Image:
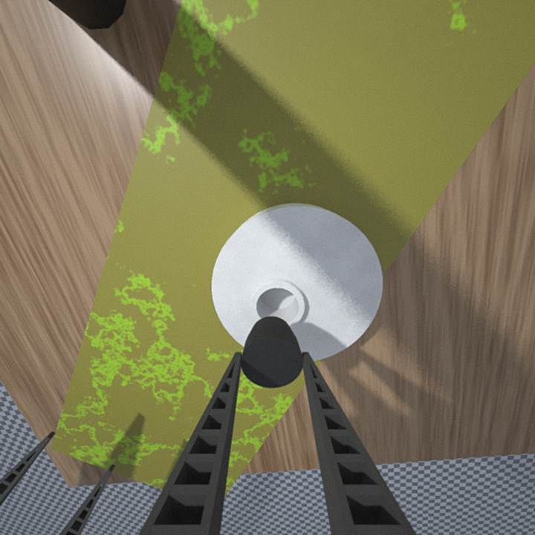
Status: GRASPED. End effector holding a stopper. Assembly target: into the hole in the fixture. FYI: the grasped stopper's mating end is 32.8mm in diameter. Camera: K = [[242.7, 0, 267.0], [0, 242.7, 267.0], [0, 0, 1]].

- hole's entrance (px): x=277, y=307
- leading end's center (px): x=271, y=333
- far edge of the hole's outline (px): x=276, y=325
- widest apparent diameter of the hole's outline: 42 px
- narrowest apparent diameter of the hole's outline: 38 px
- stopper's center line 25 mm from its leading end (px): x=271, y=359
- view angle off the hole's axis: 28°
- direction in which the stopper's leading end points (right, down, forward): [0.00, -0.32, 0.95]
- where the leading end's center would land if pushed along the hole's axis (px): x=272, y=309
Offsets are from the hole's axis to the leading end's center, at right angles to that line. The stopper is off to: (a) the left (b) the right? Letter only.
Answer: a
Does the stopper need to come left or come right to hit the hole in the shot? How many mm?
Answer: Right, 3.8 mm
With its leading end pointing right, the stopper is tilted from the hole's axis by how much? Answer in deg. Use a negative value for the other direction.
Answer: -2
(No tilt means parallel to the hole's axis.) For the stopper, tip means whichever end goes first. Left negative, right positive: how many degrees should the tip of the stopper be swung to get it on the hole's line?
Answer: 2°
